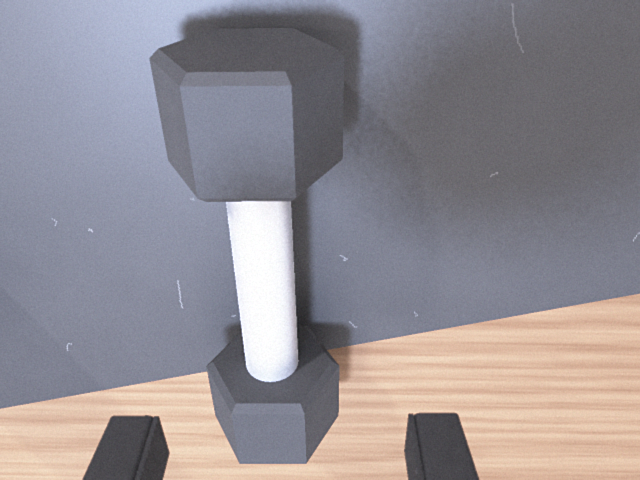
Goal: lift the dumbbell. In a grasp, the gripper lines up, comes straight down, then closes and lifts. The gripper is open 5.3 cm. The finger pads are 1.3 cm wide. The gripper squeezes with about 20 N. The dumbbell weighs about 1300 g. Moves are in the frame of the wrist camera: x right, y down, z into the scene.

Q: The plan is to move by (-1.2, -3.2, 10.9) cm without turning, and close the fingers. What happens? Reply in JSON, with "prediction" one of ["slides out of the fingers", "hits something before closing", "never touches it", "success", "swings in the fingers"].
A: {"prediction": "success"}
